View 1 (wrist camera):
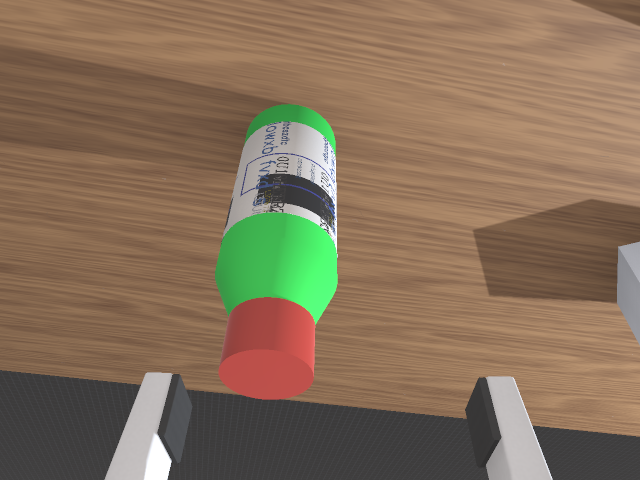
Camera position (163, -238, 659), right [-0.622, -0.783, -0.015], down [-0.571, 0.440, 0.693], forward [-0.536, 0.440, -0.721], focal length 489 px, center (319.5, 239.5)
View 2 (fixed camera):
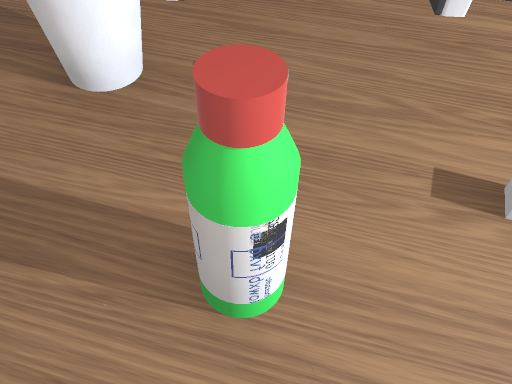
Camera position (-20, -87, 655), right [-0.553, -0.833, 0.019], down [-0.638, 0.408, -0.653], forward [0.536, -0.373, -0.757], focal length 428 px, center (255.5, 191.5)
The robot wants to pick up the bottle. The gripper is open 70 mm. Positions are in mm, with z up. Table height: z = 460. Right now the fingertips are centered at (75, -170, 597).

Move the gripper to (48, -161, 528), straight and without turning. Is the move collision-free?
No.

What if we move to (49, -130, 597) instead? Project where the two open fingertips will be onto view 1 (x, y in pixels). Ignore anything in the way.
(168, 463) and (392, 466)

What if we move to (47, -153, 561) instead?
(237, 341) and (439, 343)
